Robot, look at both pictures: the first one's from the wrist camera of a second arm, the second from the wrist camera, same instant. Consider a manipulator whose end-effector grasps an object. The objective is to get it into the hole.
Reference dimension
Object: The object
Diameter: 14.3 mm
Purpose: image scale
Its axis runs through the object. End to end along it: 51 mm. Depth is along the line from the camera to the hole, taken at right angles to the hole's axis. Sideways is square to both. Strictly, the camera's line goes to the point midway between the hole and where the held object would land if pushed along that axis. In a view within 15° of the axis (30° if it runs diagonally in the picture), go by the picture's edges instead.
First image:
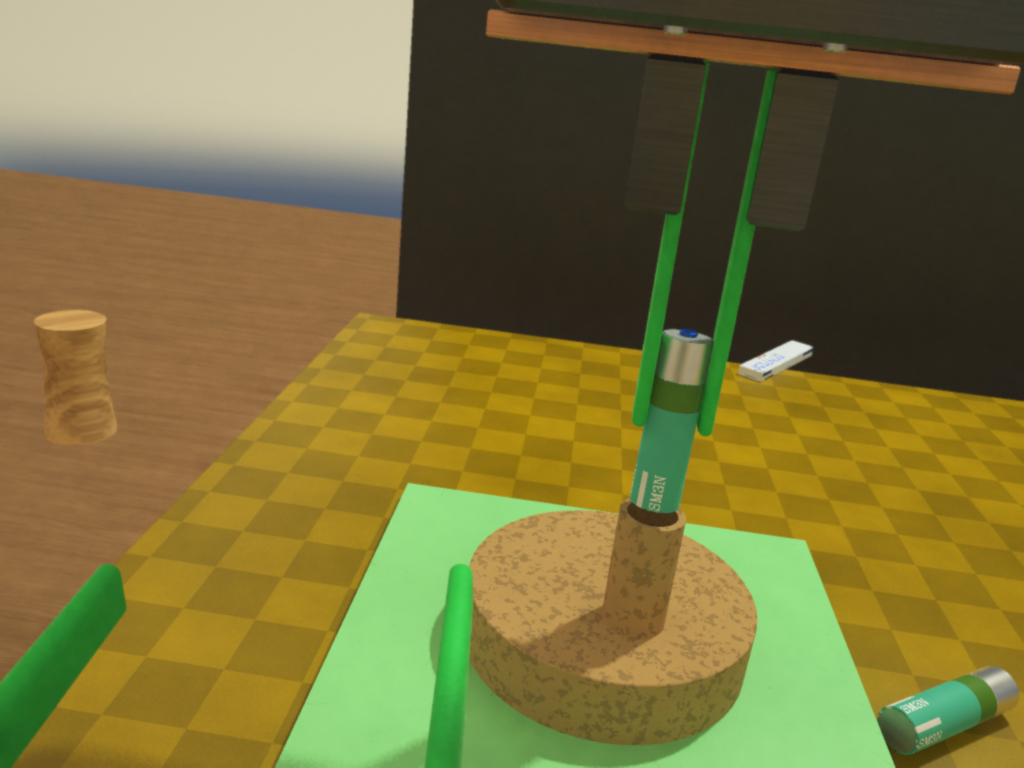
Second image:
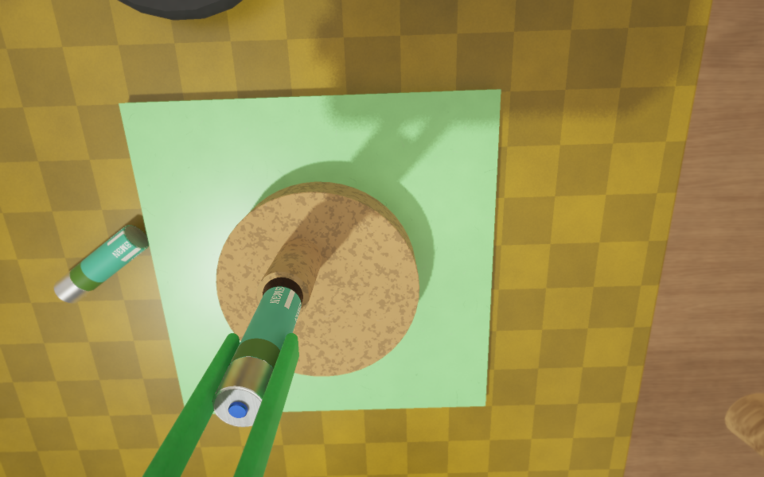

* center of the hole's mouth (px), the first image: [652, 513]
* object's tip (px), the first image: [654, 503]
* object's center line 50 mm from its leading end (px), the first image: [688, 335]
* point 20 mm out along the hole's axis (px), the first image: [664, 451]
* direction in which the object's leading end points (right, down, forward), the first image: [-0.14, 0.95, 0.28]
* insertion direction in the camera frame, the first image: [-0.10, 0.92, 0.37]
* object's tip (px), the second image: [281, 302]
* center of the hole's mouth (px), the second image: [282, 295]
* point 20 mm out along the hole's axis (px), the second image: [270, 323]
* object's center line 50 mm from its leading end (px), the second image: [238, 408]
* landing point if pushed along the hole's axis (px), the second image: [283, 299]
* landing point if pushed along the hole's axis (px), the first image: [652, 510]
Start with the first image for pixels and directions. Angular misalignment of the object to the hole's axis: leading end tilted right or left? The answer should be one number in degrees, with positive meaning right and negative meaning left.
-1
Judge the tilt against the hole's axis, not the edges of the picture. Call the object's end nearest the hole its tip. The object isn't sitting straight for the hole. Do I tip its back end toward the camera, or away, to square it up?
Toward
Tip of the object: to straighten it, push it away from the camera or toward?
Away
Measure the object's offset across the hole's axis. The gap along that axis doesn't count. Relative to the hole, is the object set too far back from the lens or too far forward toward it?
Too far back from the lens, 2 mm.
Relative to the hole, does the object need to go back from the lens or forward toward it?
Forward toward the lens, 2 mm.
